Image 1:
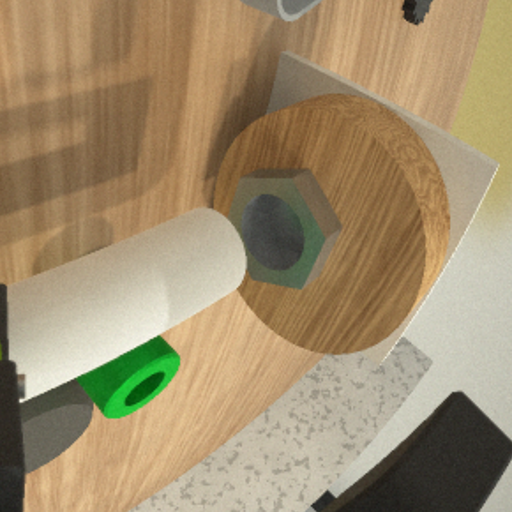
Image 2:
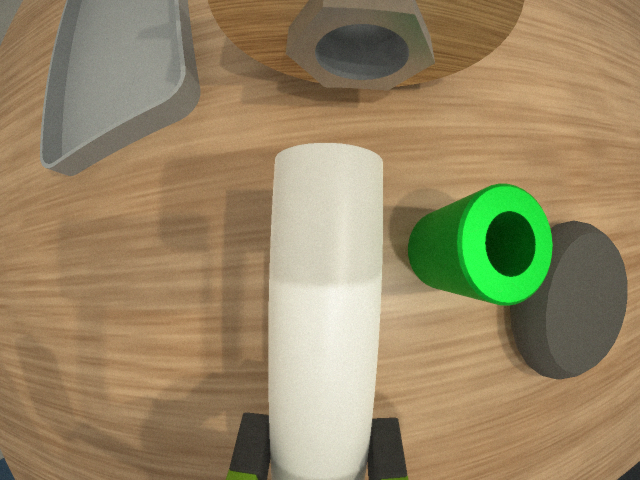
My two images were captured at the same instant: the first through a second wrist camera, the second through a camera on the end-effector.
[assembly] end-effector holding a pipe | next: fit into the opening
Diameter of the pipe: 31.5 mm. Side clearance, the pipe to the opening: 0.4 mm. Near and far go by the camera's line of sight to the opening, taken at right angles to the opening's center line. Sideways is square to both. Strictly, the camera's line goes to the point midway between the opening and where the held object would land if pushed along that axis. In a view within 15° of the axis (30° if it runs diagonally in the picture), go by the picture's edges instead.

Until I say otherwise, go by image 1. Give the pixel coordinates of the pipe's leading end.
[210, 251]
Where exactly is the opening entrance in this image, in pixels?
[271, 233]
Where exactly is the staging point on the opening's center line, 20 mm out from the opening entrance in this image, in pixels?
[240, 251]
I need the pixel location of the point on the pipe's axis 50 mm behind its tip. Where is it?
[92, 310]
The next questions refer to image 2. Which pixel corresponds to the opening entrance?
[362, 55]
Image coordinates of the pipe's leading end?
[328, 162]
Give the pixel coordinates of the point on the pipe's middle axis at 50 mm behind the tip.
[323, 334]
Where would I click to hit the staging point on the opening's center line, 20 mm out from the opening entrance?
[363, 103]
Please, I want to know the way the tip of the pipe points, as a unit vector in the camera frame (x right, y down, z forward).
[0.03, -1.00, 0.06]
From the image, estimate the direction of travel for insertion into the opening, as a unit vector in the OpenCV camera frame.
[0.03, -1.00, 0.06]
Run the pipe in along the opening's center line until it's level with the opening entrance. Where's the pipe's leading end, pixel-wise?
[331, 53]
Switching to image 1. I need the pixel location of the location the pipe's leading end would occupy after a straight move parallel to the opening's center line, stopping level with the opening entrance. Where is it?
[279, 212]
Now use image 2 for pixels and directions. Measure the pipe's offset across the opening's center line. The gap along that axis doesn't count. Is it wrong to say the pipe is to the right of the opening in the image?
Yes
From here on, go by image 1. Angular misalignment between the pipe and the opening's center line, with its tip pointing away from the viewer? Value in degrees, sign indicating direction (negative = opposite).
0
